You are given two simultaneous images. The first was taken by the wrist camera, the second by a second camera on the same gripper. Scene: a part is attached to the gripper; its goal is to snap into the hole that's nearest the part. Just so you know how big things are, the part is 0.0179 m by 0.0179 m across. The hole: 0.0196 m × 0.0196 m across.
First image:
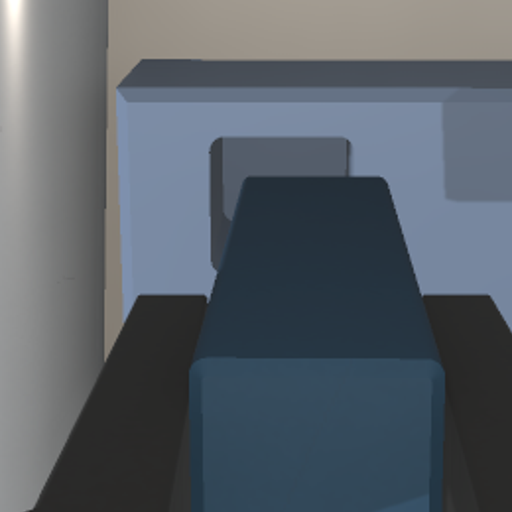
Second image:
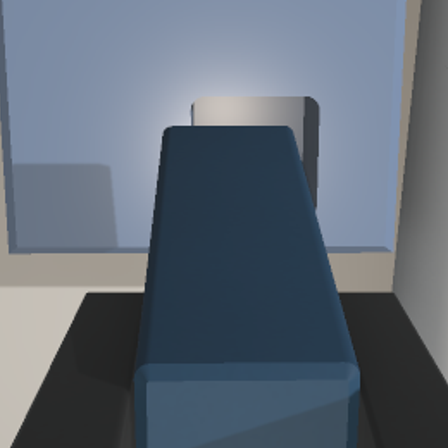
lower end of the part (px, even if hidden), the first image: [314, 245]
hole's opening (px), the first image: [281, 206]
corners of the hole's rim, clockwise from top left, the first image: [208, 136], [354, 136], [352, 275], [211, 274]
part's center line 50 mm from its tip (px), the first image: [315, 388]
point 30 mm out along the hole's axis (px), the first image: [277, 273]
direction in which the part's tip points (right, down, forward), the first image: [0.02, -0.20, 0.98]
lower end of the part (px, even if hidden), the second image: [227, 185]
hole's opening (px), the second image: [254, 158]
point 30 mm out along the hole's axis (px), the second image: [263, 221]
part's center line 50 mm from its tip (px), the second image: [239, 356]
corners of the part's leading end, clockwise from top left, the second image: [170, 131], [285, 130], [283, 237], [171, 238]
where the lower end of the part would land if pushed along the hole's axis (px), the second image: [226, 154]
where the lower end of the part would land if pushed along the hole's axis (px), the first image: [313, 211]

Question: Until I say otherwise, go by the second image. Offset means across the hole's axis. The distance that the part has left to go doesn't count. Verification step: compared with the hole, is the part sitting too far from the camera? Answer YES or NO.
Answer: NO

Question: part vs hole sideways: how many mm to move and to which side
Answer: 4 mm, right

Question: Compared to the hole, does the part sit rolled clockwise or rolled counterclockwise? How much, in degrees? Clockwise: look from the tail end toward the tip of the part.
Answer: 0°

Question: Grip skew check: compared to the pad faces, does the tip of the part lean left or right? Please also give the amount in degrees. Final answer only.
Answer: left, 1°

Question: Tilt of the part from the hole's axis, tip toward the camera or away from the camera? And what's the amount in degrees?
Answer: toward, 2°

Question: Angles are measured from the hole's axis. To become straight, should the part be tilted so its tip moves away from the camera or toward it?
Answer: It should be tilted so its tip moves away from the camera.

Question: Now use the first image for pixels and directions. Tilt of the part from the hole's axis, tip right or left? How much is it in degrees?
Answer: 0°

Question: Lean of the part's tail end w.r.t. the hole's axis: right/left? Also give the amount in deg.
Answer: 0°
